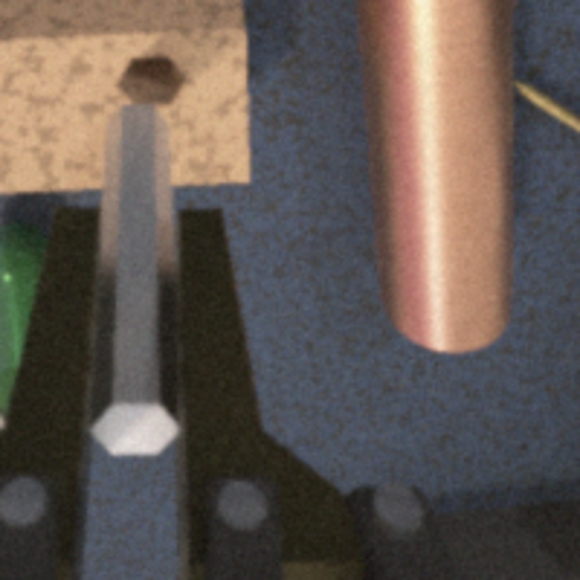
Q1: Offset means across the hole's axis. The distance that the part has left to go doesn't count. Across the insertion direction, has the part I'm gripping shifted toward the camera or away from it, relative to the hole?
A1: It has shifted away from the camera.
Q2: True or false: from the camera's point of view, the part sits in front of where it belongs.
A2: False
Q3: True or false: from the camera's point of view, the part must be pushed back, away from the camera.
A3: False
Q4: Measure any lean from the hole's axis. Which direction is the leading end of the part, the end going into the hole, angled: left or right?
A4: left
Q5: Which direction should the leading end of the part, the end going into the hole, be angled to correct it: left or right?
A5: right
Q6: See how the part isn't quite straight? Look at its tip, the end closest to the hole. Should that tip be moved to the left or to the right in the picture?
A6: Right
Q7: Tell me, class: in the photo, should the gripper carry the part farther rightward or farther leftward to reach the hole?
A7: It should carry it farther rightward.
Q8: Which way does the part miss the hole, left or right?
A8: left
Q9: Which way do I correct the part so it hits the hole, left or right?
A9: right
